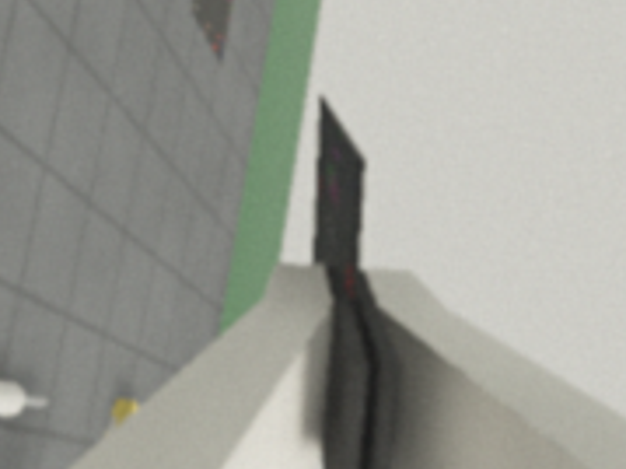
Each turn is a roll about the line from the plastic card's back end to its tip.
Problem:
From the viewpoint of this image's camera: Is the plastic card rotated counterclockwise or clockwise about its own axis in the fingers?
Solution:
counterclockwise
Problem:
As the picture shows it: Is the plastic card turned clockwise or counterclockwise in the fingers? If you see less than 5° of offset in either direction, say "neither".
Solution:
neither
